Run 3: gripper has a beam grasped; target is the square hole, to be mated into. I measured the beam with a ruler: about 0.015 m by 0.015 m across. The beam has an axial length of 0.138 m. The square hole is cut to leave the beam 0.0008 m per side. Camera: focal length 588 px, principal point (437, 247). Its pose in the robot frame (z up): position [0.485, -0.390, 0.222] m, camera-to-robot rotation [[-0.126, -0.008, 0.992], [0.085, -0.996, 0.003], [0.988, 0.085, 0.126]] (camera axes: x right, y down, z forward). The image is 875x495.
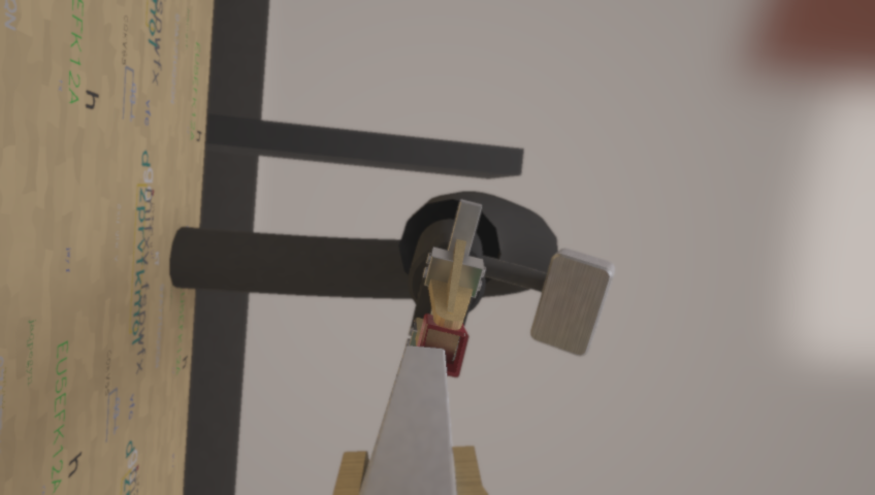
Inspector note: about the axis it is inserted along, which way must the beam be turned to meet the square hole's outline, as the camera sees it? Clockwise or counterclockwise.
clockwise

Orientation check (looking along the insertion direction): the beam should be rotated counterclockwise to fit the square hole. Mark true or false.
False

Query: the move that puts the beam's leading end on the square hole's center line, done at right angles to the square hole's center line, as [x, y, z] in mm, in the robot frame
[-0.9, -1.0, 8.6]

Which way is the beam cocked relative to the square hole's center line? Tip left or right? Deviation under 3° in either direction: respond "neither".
neither

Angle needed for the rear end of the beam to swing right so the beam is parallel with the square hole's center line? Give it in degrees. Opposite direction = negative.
1

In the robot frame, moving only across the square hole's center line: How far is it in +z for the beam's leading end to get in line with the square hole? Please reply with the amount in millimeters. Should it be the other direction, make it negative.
8.6

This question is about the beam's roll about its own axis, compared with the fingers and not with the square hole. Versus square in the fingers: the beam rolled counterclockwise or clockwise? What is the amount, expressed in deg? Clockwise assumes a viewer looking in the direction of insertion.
7° clockwise

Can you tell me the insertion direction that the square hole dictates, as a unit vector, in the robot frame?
[0.99, 0.00, 0.10]

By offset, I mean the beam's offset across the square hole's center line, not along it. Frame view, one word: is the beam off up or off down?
up

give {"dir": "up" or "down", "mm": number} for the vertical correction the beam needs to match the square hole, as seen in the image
{"dir": "down", "mm": 1.7}

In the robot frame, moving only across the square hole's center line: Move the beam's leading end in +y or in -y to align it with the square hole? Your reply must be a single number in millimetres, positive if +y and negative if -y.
-1.0
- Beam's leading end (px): (423, 367)
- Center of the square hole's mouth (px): (442, 351)
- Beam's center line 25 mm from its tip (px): (421, 382)
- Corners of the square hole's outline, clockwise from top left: (428, 328), (464, 337), (455, 373), (419, 364)
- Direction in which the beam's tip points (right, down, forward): [0.00, 0.00, 1.00]
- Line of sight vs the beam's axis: 12°
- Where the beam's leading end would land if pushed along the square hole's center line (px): (423, 347)
